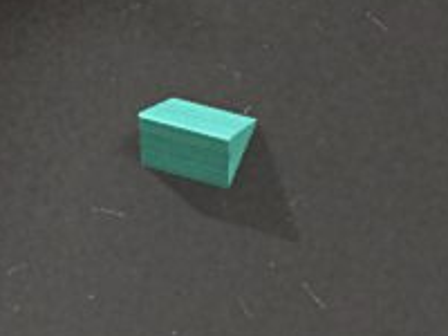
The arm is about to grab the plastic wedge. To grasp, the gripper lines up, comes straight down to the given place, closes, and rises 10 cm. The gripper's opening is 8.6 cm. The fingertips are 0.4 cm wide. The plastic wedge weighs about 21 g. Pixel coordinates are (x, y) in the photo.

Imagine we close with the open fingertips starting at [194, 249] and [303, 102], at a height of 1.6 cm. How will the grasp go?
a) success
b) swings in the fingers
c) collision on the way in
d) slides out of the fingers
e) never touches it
e
